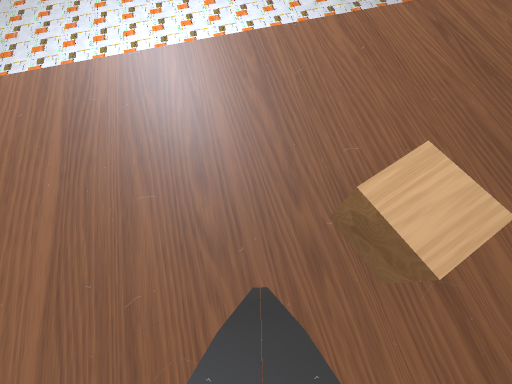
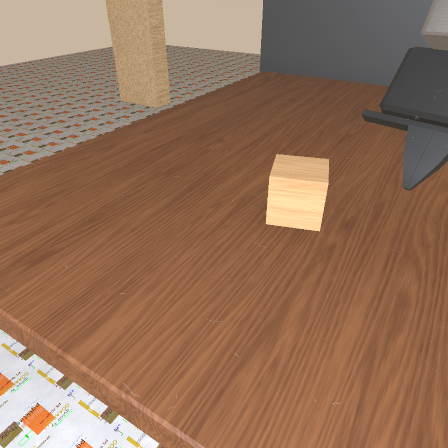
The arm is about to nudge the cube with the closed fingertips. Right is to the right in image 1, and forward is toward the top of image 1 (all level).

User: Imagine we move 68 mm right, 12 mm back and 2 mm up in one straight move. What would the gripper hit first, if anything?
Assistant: Nothing

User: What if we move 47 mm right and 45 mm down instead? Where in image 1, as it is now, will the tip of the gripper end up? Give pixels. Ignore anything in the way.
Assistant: (337, 290)
